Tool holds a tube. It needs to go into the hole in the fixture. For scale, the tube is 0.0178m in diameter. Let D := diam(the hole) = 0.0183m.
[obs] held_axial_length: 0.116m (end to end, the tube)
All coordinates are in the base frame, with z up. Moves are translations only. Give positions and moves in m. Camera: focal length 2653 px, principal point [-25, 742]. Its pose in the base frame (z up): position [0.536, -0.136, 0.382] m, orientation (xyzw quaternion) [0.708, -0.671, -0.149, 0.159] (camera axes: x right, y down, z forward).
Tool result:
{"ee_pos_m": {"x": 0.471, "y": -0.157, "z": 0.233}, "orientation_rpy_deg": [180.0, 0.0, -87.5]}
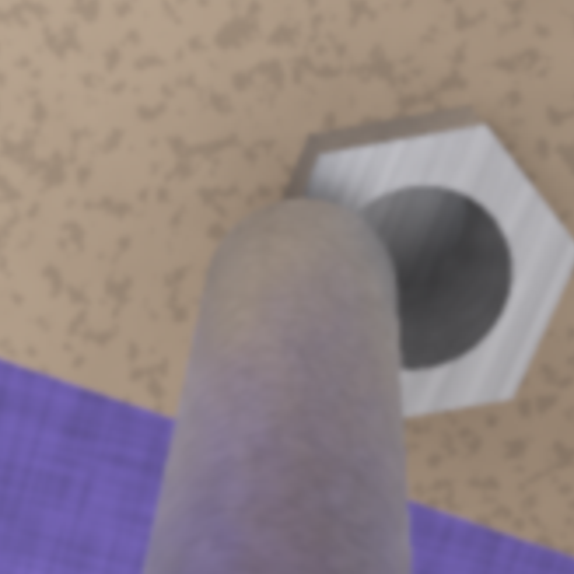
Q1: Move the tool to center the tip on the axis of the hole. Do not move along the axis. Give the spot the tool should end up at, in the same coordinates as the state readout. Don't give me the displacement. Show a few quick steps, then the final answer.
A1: Now at {"x": 0.471, "y": -0.157, "z": 0.233}
Move by {"x": 0.000, "y": -0.013, "z": 0.000}
x: 0.471 + 0.000 = 0.471
y: -0.157 - 0.013 = -0.170
z: 0.233 + 0.000 = 0.233
Answer: {"x": 0.471, "y": -0.170, "z": 0.233}
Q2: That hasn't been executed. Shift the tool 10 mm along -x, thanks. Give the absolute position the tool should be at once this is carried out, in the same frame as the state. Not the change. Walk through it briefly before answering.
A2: Now at {"x": 0.471, "y": -0.157, "z": 0.233}
Move by {"x": -0.010, "y": 0.000, "z": 0.000}
x: 0.471 - 0.010 = 0.461
y: -0.157 + 0.000 = -0.157
z: 0.233 + 0.000 = 0.233
Answer: {"x": 0.461, "y": -0.157, "z": 0.233}
